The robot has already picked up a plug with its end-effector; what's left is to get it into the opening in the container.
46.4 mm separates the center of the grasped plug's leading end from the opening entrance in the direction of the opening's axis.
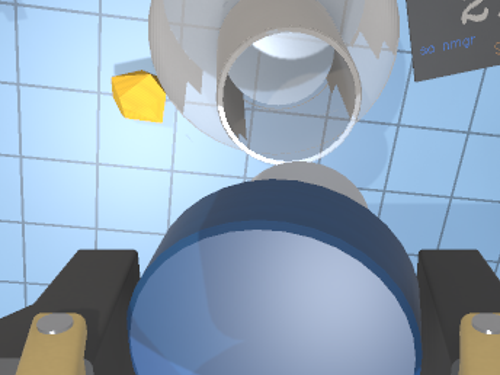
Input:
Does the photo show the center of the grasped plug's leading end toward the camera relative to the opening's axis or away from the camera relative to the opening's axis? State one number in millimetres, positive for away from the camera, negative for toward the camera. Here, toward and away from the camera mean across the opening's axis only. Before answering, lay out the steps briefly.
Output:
Leading end at (302, 224), opening at (289, 99)
Gap along the axis ≈ 46.4 mm
Pushed straight in, it lands at (285, 138)
Its miss has a component of 37.0 px away from the camera
Scale that way ≈ 3.82 px/mm
Offset = 37.0 / 3.82 = 9.7 mm
Answer: 9.7

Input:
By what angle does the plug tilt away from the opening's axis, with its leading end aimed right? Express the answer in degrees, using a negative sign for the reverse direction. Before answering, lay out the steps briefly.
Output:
Leading end at (302, 224)
30 mm back along its center line: (282, 307)
If it were straight, that would be at (318, 309)
The difference has a component of 35.2 px left
At about 6.0 px/mm, that's 35.2 / 6.0 = 5.9 mm
Its back end leans asin(5.9 / 30) = 11° that way, so its leading end points right
Answer: 11

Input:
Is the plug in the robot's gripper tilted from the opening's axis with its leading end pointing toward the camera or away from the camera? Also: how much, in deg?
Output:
3° away
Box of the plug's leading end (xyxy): [235, 161, 371, 283]
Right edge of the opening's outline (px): (355, 85)
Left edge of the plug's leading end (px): (237, 232)
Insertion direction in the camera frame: [-0.09, -0.50, 0.86]
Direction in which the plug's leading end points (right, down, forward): [0.12, -0.49, 0.86]
